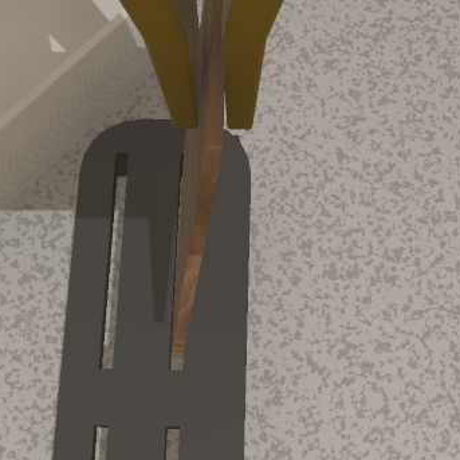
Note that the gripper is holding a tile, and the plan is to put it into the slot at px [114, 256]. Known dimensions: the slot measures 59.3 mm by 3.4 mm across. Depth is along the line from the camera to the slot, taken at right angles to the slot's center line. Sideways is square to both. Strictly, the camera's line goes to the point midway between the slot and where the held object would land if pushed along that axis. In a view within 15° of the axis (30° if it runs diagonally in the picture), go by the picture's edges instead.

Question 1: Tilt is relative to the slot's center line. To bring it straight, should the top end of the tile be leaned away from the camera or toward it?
Lean it 10 degrees toward the camera.
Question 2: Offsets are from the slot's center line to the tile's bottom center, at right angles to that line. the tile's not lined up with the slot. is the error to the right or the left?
to the right
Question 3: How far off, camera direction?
13.2 mm too close to the camera.
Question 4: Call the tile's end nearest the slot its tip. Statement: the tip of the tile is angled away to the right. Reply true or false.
false
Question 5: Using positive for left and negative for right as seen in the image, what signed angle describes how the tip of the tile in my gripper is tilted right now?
14°
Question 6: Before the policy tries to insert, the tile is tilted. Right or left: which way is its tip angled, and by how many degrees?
Left, 14 degrees
